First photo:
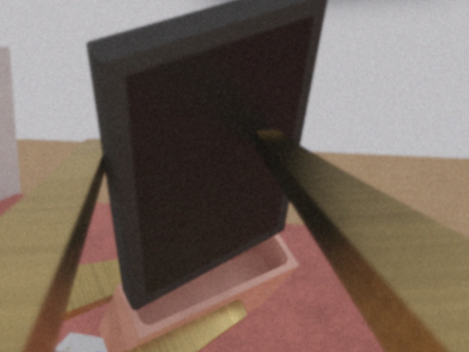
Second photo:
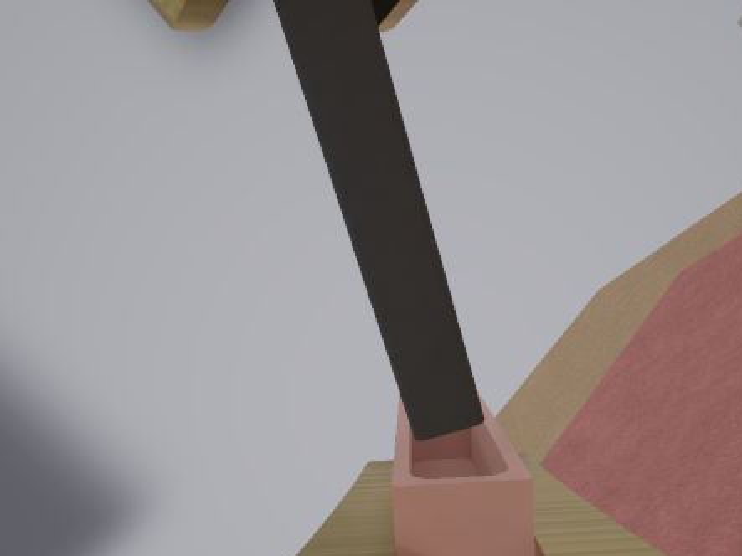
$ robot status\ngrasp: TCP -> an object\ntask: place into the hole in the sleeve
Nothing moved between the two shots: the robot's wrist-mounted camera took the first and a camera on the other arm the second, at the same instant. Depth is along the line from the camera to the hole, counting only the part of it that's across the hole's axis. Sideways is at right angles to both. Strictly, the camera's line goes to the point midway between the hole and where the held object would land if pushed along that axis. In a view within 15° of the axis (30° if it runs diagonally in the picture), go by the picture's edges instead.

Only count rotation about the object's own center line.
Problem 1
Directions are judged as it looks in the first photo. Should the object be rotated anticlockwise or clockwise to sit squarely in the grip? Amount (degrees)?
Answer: 26° clockwise

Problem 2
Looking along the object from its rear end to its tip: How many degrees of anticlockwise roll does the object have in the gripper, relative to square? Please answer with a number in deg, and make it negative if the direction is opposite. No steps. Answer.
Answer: 26
